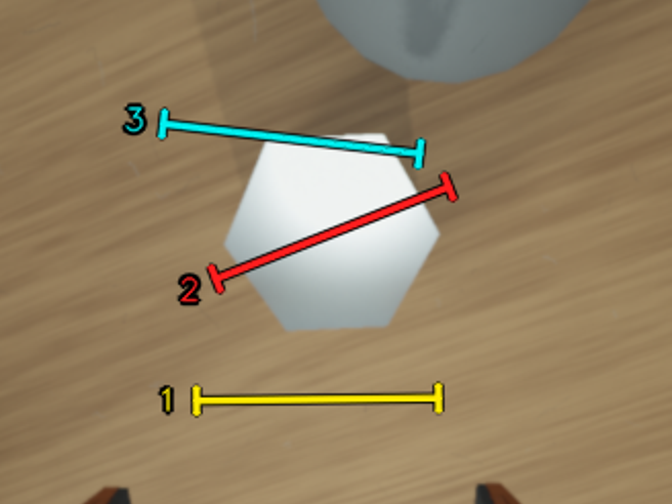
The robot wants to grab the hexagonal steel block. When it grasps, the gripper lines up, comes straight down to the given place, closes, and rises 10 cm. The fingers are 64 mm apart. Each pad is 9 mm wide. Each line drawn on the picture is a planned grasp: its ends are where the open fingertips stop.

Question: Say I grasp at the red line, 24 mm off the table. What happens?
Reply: It's held firmly, and lifts cleanly.
